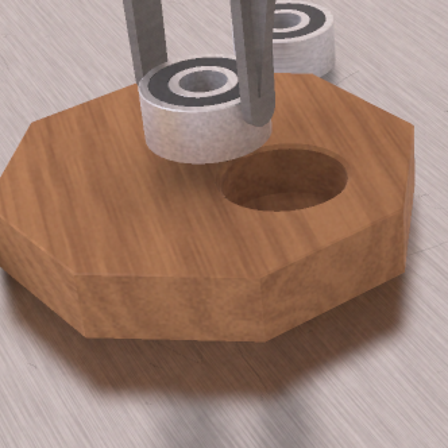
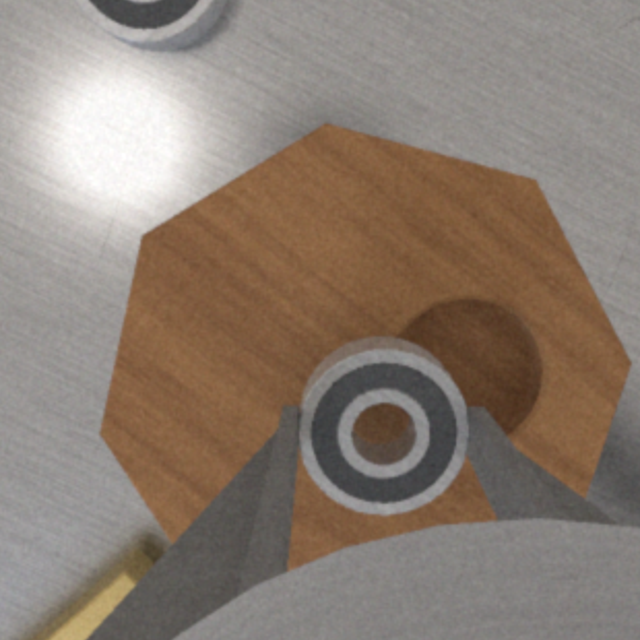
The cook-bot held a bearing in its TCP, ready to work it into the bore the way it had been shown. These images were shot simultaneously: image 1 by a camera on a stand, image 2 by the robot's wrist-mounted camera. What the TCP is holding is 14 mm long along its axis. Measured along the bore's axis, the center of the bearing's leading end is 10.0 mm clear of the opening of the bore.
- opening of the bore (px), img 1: (283, 176)
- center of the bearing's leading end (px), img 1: (208, 132)
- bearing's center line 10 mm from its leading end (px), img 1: (204, 96)
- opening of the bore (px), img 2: (466, 376)
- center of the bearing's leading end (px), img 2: (379, 415)
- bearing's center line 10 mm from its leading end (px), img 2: (382, 428)
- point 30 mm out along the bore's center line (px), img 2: (490, 411)
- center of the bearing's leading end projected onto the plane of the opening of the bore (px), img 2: (377, 403)
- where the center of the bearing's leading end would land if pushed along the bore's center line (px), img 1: (212, 166)
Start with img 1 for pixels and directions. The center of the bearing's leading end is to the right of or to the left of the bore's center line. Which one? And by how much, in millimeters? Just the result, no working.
left, 18 mm
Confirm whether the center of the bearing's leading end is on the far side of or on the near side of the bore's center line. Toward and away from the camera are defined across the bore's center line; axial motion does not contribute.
far side
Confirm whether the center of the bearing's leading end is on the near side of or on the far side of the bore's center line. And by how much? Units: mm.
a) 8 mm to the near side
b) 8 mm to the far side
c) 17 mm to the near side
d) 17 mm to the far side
b
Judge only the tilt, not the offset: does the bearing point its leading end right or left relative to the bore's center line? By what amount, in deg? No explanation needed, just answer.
0°
